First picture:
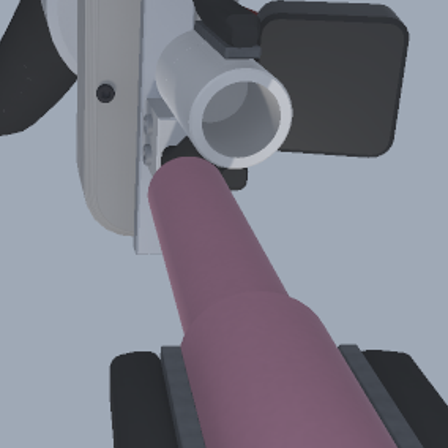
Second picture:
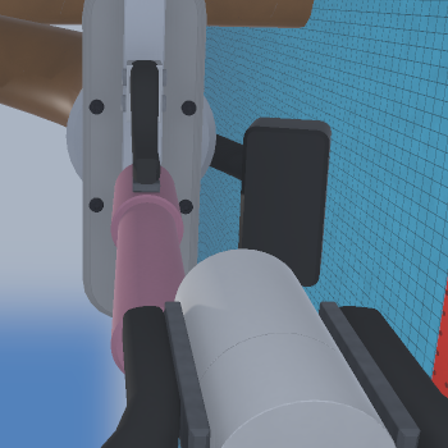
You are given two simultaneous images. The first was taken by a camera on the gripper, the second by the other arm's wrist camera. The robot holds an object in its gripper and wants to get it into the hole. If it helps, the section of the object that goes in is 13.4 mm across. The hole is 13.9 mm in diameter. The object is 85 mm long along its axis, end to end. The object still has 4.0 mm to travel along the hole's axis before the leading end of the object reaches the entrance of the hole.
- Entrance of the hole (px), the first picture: [241, 120]
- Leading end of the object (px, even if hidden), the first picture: [186, 191]
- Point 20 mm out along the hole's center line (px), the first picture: [279, 162]
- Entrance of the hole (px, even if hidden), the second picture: [237, 305]
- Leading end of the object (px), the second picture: [154, 349]
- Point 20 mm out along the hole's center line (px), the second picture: [213, 243]
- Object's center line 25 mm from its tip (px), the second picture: [150, 280]
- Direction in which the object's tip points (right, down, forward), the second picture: [-0.06, 0.22, -0.97]
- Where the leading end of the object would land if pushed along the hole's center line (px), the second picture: [156, 366]
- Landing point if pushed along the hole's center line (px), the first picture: [180, 182]
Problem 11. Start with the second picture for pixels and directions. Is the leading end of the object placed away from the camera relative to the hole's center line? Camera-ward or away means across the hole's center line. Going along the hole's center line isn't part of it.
Yes
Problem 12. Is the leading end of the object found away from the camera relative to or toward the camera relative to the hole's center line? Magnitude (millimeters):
6.8 mm away
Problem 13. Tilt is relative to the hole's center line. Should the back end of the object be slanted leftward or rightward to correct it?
It should be slanted leftward.
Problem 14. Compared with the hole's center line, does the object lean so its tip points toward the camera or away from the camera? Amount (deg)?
5° toward
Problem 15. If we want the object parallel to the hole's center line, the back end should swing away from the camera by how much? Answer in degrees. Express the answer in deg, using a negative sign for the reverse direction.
-5
